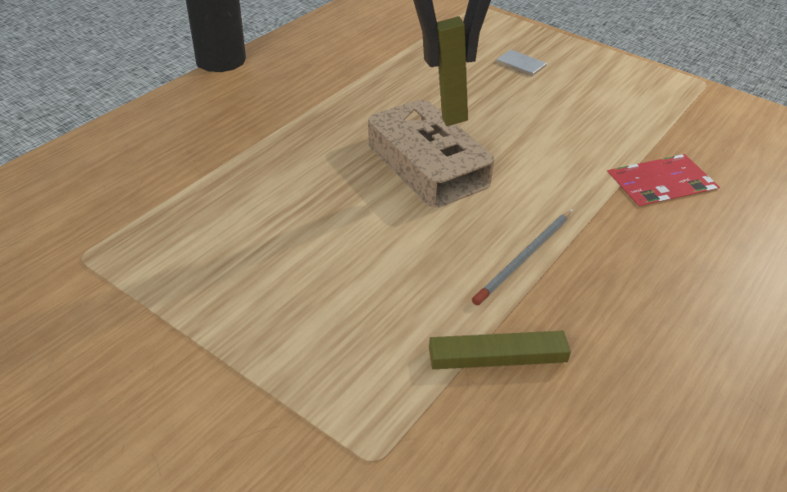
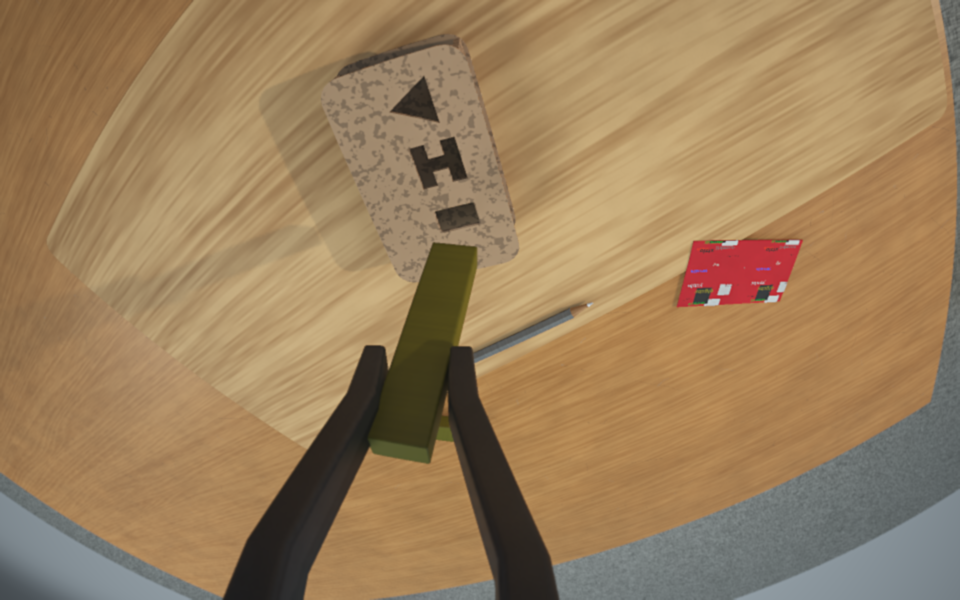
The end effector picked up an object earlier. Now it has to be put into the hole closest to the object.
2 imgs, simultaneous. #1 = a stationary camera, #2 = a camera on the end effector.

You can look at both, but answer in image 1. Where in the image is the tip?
(455, 119)

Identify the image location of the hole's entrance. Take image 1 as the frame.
(452, 149)

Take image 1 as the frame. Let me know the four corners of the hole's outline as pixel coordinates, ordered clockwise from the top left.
(439, 149), (457, 142), (465, 149), (447, 156)

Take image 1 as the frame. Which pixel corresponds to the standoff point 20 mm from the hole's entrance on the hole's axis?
(454, 130)

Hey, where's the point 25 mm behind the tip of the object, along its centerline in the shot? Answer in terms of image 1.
(453, 96)

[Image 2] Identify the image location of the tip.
(455, 254)

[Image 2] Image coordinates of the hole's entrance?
(457, 217)

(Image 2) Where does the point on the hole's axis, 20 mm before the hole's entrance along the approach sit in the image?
(456, 240)

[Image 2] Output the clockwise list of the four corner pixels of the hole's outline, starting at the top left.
(433, 212), (473, 202), (480, 223), (441, 232)

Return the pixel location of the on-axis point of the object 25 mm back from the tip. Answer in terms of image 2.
(443, 294)

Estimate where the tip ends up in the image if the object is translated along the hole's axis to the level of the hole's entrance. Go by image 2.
(457, 217)

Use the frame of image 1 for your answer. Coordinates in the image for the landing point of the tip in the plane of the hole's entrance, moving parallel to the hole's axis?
(452, 149)

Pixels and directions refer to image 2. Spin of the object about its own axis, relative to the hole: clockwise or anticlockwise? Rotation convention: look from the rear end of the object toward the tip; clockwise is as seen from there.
clockwise

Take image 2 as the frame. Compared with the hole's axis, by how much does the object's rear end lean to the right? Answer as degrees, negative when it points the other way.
-9

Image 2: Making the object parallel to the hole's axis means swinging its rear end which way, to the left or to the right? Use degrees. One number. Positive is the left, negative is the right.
-9

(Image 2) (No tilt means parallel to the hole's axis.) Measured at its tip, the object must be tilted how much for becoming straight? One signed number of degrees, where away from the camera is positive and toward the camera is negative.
+7°

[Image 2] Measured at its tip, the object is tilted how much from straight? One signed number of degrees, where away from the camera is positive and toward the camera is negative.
-7°
